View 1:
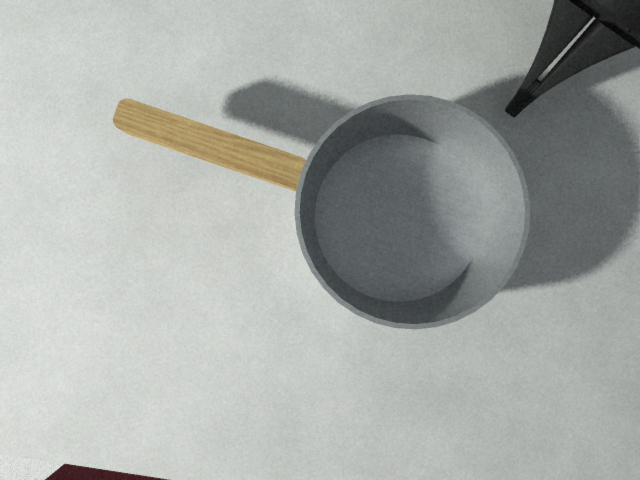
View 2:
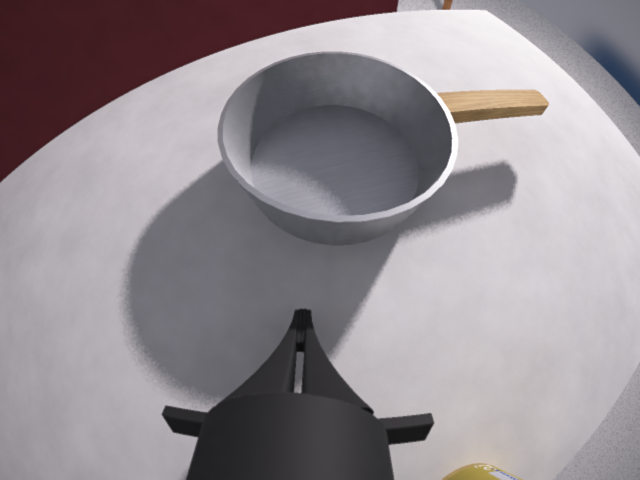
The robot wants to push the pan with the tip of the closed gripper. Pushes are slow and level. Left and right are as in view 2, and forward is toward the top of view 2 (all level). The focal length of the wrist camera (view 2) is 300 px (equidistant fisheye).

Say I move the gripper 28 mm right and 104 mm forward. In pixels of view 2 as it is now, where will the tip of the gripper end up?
(343, 170)

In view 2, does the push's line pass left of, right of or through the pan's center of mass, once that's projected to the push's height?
Through it

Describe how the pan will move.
It slides along with almost no turn.

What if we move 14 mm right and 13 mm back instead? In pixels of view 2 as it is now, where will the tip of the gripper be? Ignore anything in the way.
(325, 335)

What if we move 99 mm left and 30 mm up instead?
(132, 295)

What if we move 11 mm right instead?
(321, 314)

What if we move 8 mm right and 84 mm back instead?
(315, 451)

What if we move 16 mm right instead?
(330, 313)

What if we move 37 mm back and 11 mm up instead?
(301, 376)
